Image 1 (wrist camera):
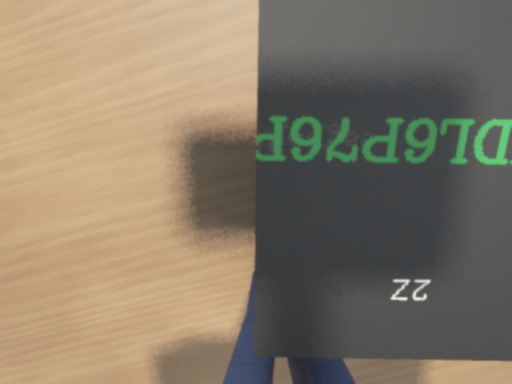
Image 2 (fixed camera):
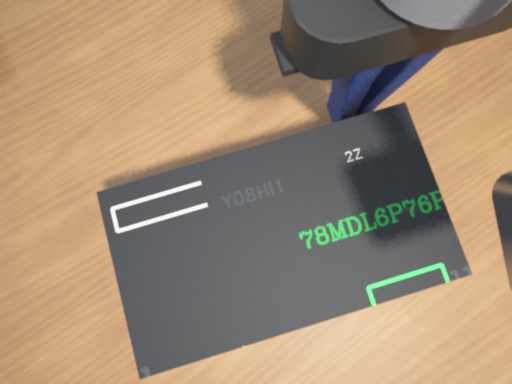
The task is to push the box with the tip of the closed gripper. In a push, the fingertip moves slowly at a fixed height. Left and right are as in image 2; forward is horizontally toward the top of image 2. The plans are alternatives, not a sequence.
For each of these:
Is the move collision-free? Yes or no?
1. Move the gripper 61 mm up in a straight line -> Yes
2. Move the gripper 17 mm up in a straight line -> Yes
